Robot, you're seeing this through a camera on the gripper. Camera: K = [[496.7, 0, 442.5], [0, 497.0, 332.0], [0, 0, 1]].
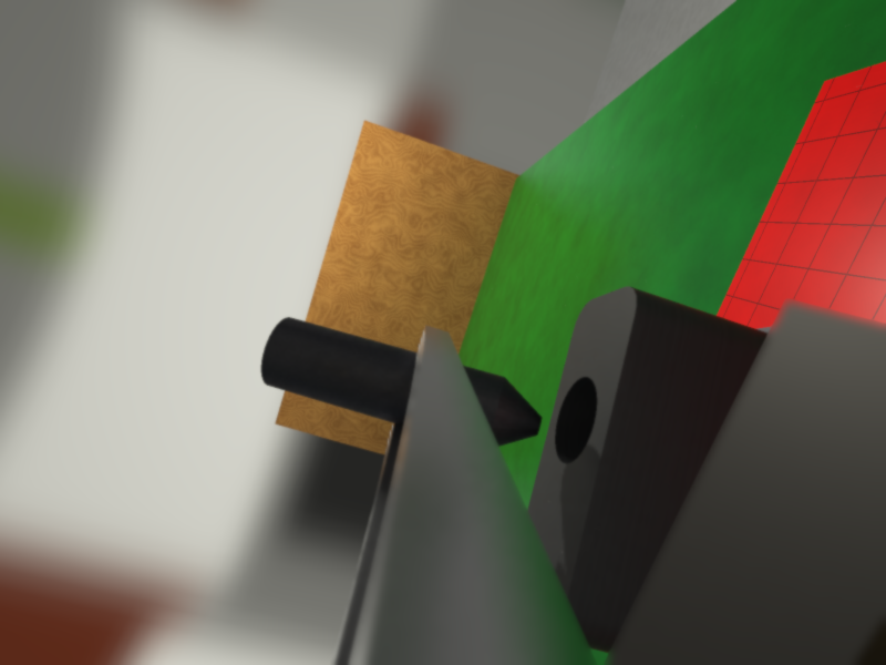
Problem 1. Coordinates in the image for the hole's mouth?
(574, 419)
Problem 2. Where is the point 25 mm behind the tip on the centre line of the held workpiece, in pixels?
(449, 400)
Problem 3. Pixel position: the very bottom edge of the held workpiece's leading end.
(536, 435)
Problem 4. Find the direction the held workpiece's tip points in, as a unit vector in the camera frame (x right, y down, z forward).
[0.96, 0.26, -0.12]
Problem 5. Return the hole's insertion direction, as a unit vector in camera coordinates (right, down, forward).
[0.95, 0.30, 0.11]
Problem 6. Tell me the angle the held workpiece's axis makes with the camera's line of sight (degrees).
84
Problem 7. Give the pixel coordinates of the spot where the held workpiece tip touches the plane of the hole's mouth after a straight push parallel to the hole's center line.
(571, 435)
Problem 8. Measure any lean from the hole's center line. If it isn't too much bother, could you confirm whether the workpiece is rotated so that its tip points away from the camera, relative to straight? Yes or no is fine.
No
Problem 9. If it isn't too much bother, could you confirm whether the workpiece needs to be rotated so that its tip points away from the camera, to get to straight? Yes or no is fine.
Yes
